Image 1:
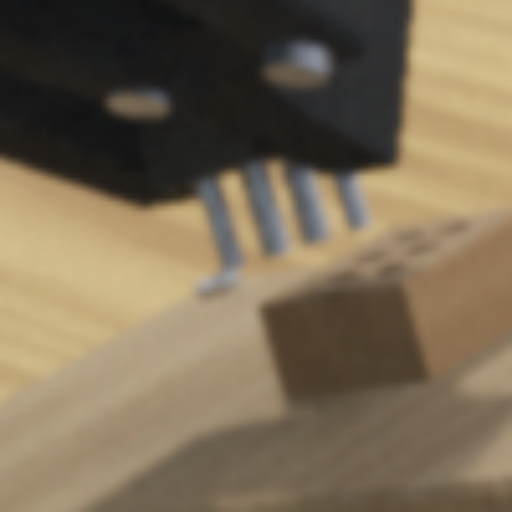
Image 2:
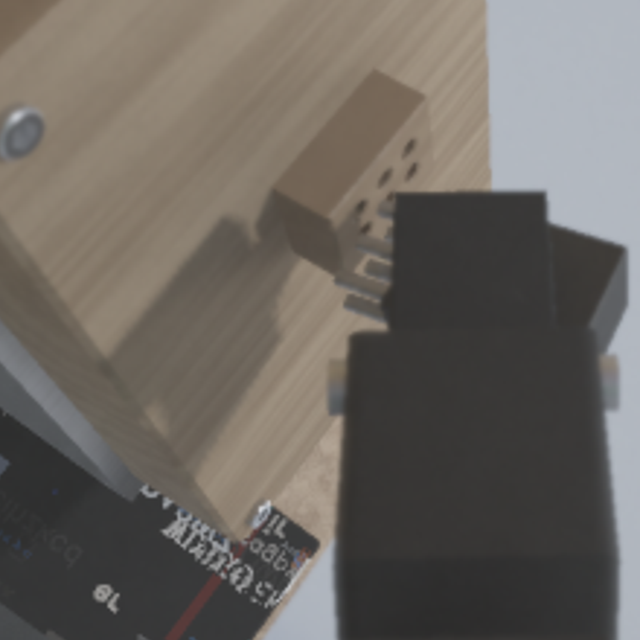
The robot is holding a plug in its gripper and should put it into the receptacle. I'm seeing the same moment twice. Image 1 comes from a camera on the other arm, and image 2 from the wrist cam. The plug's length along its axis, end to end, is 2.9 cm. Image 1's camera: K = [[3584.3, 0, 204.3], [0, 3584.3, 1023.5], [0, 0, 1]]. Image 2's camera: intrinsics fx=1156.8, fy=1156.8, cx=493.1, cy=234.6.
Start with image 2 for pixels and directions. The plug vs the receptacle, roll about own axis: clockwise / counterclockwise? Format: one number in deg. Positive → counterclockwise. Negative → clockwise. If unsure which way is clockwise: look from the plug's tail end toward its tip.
-2
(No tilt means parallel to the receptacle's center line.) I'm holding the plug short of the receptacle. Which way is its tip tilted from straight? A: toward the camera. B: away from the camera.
B
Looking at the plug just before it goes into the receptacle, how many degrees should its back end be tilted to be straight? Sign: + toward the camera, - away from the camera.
-3°
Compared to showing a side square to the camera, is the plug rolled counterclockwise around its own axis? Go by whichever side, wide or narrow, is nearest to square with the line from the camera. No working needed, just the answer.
no
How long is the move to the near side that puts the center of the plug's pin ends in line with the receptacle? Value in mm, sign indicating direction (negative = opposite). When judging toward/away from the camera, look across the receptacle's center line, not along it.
-5.8
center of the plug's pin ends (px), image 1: [297, 249]
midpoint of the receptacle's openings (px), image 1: [396, 252]
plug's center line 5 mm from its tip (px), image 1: [279, 188]
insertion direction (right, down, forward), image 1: [0.29, 0.89, 0.36]
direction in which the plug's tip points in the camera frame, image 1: [0.30, 0.94, 0.19]
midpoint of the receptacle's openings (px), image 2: [387, 191]
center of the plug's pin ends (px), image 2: [364, 254]
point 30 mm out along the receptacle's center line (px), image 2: [603, 309]
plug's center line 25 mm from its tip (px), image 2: [564, 322]
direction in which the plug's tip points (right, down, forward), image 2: [-0.90, -0.29, 0.32]
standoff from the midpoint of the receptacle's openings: 3.7 mm
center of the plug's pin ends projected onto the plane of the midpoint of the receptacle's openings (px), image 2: [338, 239]
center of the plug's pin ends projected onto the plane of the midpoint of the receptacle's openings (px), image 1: [310, 293]
